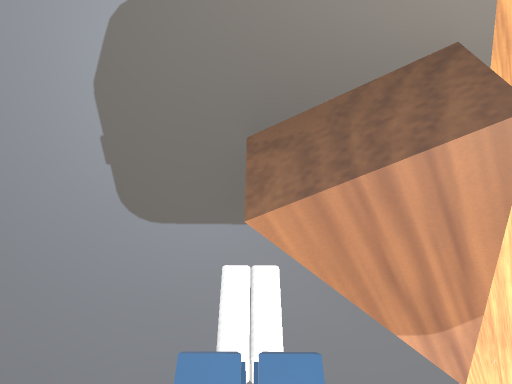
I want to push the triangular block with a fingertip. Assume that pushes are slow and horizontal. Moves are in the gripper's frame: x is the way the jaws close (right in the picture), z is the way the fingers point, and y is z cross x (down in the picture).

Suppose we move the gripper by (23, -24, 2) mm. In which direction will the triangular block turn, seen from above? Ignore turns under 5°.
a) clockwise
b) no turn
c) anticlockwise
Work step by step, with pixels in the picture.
The push goes from (250, 278) to (340, 217).
In the picture, it goes mostly right.
The center of mass is at (395, 218). Projected to the push's height, it's at (411, 256).
The push's line passes above the center of mass.
Pushing right, above the center of mass, turns it clockwise.
Answer: a
